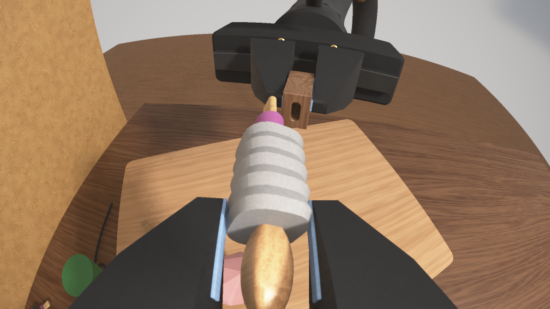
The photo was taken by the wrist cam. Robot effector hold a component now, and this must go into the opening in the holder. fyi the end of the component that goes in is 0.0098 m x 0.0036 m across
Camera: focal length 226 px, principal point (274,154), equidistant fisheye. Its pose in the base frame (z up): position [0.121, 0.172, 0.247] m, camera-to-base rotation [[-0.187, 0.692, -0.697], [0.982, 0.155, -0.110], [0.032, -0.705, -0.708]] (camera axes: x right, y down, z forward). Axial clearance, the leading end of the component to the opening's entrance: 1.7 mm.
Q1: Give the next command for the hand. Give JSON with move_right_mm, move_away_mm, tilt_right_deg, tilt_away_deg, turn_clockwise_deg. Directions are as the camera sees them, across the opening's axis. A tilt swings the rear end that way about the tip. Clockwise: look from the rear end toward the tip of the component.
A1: {"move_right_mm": 12.5, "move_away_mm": 1.1, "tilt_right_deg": -11, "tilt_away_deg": 2, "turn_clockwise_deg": -22}
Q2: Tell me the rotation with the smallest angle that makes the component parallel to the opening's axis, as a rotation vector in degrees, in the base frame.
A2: [0, 0, -11]
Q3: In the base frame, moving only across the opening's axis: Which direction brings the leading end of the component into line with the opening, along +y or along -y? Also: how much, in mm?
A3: +y, 12.0 mm
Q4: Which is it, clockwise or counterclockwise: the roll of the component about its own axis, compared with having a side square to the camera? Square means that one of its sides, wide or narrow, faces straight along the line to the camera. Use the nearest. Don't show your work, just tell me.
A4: clockwise
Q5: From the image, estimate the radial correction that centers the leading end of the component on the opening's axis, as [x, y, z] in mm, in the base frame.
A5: [0.0, 12.0, -3.5]
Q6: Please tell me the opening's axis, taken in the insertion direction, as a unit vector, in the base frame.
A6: [-1.00, 0.00, -0.01]
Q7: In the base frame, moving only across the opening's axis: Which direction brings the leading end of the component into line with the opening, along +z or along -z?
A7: -z
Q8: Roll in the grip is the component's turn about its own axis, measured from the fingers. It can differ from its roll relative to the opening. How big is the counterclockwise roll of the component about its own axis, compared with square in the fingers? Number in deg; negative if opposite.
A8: -22
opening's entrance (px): (295,112)
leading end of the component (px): (269,104)
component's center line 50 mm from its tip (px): (267,194)
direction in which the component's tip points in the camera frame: [0.00, -0.70, 0.71]
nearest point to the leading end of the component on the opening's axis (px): (294,114)
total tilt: 11°
